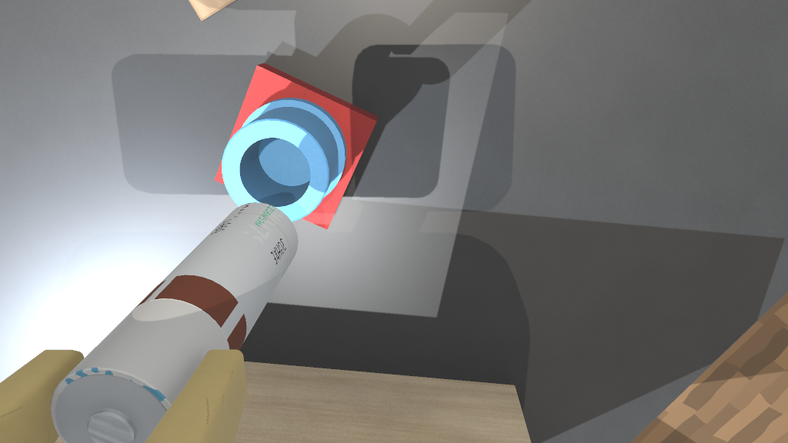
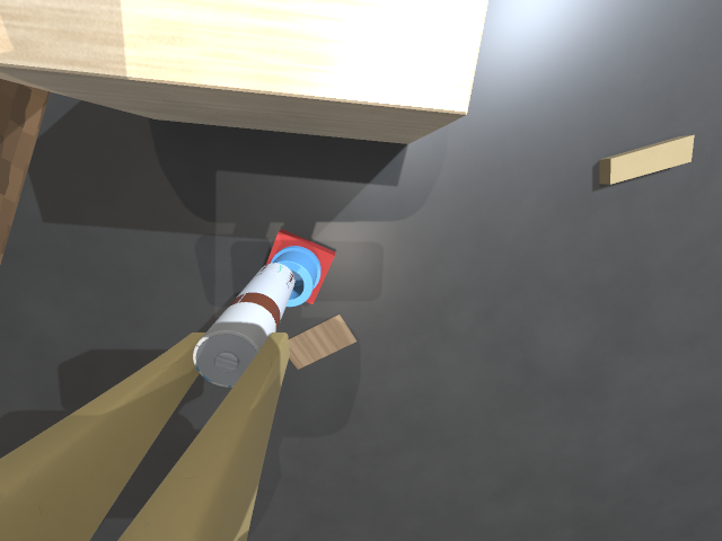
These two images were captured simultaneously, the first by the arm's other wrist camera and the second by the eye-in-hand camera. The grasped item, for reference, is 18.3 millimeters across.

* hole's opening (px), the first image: (275, 173)
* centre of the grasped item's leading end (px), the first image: (260, 237)
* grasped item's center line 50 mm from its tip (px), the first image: (165, 360)
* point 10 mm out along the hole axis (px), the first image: (266, 183)
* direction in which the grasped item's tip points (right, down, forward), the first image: [0.09, -0.36, 0.93]
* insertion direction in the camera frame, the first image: [0.03, -0.33, 0.94]
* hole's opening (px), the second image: (287, 284)
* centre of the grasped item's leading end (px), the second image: (276, 280)
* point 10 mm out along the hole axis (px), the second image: (283, 291)
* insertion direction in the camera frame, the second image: [-0.03, -0.34, 0.94]
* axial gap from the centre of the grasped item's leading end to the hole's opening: 19.9 mm
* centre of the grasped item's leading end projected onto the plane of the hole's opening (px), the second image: (285, 267)
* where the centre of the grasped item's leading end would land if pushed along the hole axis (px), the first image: (278, 211)
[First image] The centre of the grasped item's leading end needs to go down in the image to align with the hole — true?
no
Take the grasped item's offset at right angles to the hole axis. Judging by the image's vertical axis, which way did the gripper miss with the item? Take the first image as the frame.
Down
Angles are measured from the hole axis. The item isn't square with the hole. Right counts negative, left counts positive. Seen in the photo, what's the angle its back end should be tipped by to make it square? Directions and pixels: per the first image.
-3°
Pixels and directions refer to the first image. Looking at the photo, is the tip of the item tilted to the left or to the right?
To the right.
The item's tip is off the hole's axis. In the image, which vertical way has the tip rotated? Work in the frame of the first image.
Up
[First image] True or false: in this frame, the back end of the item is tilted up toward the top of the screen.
False
